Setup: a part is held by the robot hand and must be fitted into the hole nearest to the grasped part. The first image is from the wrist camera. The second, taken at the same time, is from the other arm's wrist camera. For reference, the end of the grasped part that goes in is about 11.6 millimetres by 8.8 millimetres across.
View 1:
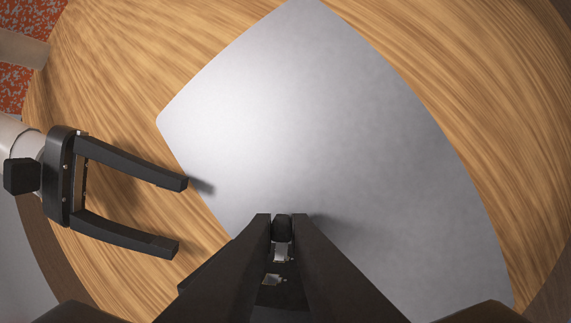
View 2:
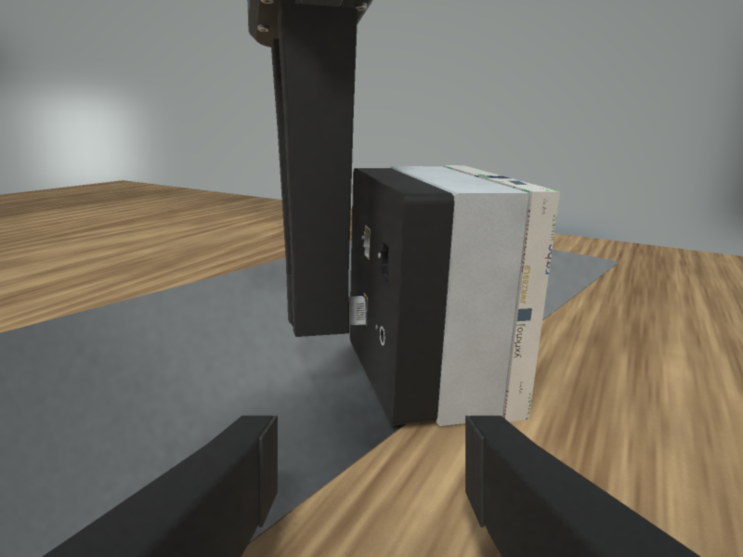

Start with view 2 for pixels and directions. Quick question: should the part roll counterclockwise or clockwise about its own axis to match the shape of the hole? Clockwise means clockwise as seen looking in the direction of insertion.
clockwise
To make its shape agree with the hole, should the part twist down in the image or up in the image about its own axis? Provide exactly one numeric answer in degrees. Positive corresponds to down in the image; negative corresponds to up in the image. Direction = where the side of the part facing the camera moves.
10
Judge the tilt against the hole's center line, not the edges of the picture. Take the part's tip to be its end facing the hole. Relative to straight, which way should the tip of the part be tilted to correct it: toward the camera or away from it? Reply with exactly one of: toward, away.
away
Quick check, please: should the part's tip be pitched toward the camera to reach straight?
No
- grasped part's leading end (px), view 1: [279, 257]
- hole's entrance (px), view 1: [280, 258]
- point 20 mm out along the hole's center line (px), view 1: [280, 233]
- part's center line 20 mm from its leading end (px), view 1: [281, 232]
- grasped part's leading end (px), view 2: [364, 309]
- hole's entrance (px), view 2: [365, 309]
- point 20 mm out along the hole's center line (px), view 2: [321, 311]
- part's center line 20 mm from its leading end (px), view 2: [319, 312]
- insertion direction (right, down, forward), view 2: [0.97, -0.04, 0.23]
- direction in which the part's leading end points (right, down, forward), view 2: [0.99, -0.05, 0.15]
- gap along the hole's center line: 0.6 mm
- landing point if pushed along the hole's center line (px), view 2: [365, 309]
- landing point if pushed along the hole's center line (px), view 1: [279, 258]
